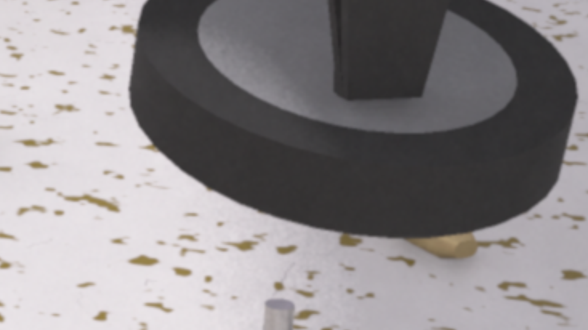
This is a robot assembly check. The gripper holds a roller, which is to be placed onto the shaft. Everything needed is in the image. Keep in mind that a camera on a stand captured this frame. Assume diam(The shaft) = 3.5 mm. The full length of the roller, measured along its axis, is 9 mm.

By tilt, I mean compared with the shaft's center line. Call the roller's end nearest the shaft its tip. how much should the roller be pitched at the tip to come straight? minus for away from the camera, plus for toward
+11°
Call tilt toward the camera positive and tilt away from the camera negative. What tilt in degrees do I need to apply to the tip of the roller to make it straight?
+11°
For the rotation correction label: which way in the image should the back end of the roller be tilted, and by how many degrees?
Left, 5°
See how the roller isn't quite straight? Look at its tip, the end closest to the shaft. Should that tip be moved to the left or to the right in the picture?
Right
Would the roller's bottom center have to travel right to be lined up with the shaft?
no
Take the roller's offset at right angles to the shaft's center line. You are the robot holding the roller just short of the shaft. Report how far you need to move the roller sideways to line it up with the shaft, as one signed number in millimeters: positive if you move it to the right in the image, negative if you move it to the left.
-5.7 mm
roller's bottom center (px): (343, 122)
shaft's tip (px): (279, 304)
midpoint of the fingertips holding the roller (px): (311, 63)
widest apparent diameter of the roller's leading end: 439 px
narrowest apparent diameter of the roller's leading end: 207 px
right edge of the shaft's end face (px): (294, 305)
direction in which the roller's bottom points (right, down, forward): [-0.12, 0.90, 0.41]
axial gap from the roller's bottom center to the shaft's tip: 21.6 mm
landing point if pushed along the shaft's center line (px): (329, 299)
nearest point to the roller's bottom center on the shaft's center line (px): (292, 125)
